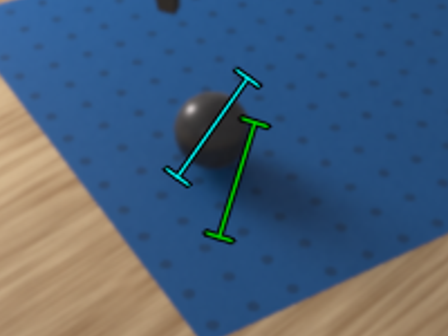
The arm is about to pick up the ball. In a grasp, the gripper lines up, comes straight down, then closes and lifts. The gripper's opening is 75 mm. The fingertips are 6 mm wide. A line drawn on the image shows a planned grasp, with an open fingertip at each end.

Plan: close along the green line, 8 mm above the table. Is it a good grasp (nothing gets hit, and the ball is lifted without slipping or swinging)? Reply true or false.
false
